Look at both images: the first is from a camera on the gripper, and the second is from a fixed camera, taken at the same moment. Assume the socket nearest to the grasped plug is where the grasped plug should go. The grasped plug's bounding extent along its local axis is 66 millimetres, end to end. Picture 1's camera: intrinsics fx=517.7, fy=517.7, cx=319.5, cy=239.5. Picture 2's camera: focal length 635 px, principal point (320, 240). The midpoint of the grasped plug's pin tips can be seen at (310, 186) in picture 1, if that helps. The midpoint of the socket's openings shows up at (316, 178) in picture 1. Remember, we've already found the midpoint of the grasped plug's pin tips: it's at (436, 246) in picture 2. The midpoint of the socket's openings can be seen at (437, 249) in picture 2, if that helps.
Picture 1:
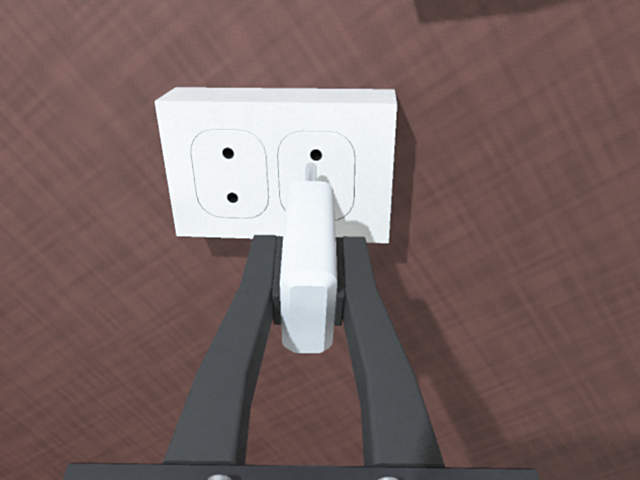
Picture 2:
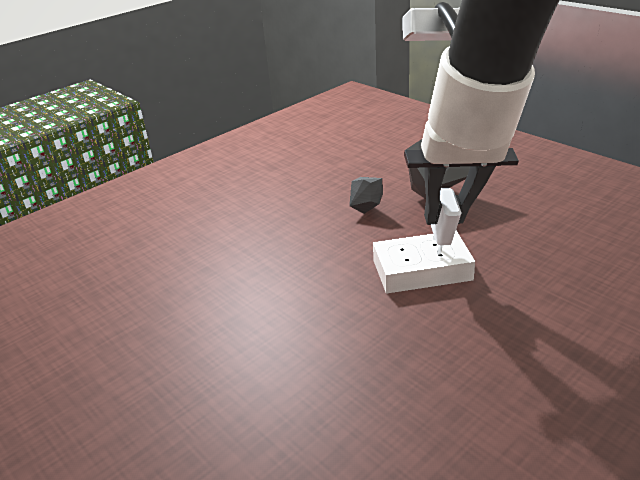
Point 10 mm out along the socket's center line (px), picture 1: (313, 187)
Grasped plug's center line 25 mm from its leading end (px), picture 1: (309, 229)
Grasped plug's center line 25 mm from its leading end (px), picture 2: (441, 229)
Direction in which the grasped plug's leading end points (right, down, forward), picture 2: [-0.06, 0.67, 0.74]
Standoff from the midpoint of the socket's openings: 6 mm
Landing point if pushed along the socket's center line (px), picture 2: (436, 250)
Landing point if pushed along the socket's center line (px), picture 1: (312, 181)

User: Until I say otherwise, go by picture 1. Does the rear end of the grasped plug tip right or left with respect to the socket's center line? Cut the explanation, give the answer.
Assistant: Right

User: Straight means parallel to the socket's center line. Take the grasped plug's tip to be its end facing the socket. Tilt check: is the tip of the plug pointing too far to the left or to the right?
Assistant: left

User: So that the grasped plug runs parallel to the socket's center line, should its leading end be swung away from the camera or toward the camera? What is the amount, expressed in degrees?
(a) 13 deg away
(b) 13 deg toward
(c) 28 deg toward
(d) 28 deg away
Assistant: a

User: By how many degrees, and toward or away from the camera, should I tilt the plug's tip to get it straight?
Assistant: 13 degrees, away from the camera.

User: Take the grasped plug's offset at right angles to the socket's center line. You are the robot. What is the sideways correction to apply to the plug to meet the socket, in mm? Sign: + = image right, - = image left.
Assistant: +1 mm

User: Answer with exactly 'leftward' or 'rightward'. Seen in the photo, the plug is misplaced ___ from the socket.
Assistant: leftward

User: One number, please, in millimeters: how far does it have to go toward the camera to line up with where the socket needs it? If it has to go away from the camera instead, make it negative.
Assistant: +2 mm

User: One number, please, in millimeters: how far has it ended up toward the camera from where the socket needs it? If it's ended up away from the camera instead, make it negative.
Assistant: -2 mm

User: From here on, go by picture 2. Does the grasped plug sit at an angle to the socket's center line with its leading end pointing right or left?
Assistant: Left

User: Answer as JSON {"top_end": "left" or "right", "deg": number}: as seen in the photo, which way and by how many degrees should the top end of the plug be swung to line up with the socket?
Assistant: {"top_end": "left", "deg": 9}
